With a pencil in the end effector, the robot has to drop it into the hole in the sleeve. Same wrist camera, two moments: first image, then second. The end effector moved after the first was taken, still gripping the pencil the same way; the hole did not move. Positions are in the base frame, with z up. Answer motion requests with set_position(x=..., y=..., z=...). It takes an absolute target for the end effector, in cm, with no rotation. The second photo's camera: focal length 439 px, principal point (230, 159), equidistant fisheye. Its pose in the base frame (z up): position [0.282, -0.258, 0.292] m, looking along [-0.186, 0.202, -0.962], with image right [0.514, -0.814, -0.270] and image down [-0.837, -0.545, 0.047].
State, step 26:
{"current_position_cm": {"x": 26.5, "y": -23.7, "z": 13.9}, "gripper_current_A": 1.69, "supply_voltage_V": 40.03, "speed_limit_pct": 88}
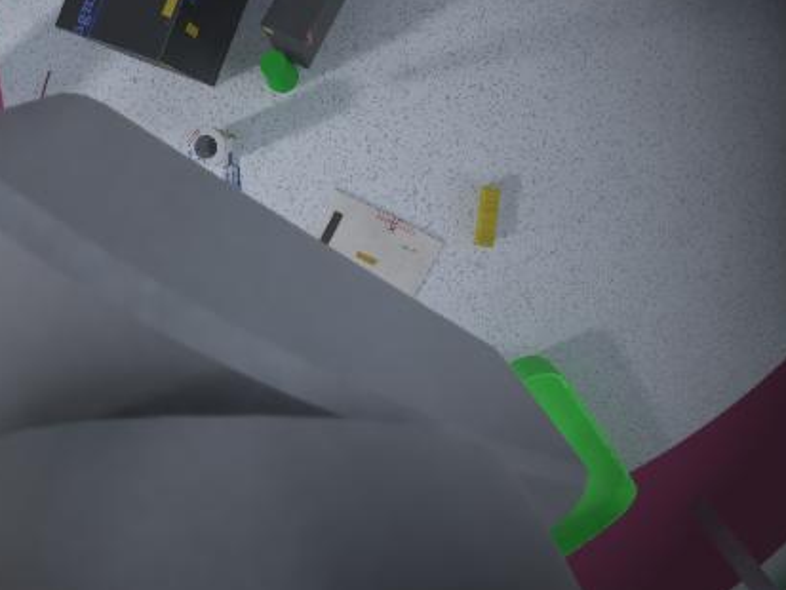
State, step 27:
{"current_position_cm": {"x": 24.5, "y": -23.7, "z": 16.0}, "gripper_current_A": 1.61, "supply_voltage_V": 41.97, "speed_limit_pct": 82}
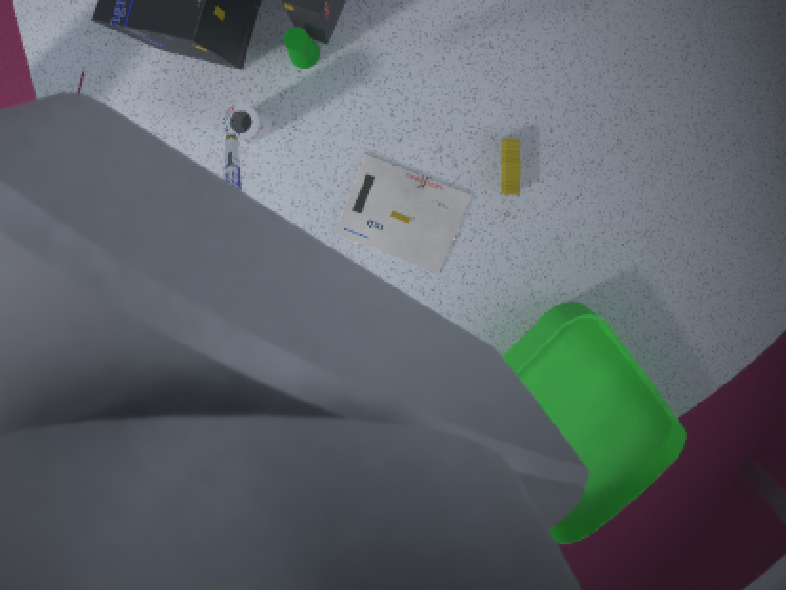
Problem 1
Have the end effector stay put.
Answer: set_position(x=24.5, y=-23.7, z=16.0)

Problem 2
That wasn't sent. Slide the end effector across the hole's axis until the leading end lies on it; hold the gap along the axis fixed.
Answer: set_position(x=25.3, y=-22.9, z=16.0)

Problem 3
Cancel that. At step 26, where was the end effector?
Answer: {"x": 26.5, "y": -23.7, "z": 13.9}

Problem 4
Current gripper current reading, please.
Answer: 1.61 A

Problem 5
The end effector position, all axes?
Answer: {"x": 24.5, "y": -23.7, "z": 16.0}
